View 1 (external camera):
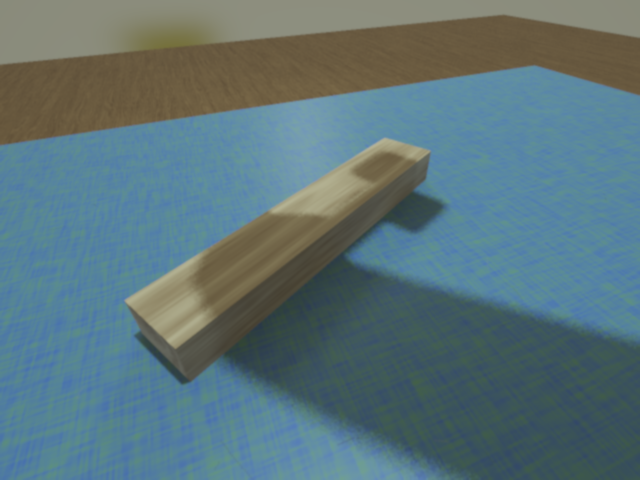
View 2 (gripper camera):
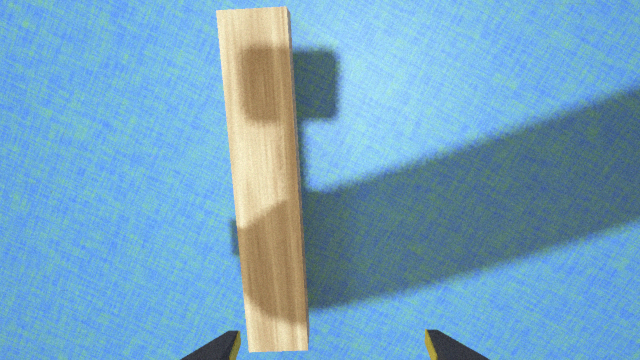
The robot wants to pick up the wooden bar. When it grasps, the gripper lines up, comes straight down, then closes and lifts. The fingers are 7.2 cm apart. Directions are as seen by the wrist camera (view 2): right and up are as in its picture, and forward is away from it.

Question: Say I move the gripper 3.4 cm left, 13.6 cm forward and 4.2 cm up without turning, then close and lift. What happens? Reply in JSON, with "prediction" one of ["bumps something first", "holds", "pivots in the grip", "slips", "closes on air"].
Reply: {"prediction": "holds"}

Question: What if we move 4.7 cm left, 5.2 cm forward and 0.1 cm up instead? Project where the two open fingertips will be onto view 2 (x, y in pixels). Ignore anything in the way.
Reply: (168, 298) and (308, 297)

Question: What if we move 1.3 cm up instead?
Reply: (240, 303) and (424, 302)

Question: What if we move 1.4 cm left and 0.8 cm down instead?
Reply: (205, 357) and (389, 356)
